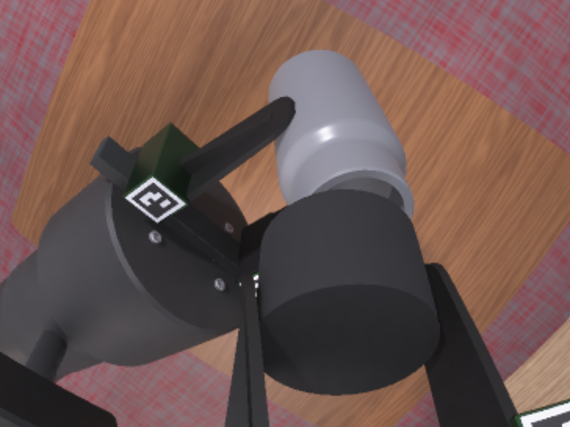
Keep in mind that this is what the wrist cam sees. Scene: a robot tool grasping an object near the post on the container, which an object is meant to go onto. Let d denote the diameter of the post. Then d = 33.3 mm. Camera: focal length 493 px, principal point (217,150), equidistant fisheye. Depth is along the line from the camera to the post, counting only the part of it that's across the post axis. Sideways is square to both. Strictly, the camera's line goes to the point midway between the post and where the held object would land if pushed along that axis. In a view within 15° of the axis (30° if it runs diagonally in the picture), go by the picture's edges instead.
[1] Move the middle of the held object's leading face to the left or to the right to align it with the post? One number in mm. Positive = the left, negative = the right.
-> -6.9
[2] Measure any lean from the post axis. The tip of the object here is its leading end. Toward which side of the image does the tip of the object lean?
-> Right
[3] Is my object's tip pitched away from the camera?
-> Yes.
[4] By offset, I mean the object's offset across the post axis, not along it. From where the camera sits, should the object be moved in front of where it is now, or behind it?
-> behind
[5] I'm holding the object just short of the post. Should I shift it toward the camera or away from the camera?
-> I should shift it away from the camera.
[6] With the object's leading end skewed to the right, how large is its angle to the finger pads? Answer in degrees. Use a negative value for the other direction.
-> 8
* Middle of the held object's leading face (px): (339,252)
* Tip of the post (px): (357,218)
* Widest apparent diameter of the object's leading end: 156 px
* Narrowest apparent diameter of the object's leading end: 114 px
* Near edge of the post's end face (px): (345,173)
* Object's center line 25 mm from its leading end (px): (345,332)
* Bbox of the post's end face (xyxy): [300, 170, 412, 259]
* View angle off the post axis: 42°
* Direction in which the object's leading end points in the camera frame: [0.13, -0.52, 0.85]
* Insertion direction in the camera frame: [0.03, -0.52, 0.85]
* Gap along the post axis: 15.4 mm
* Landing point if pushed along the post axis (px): (329,213)
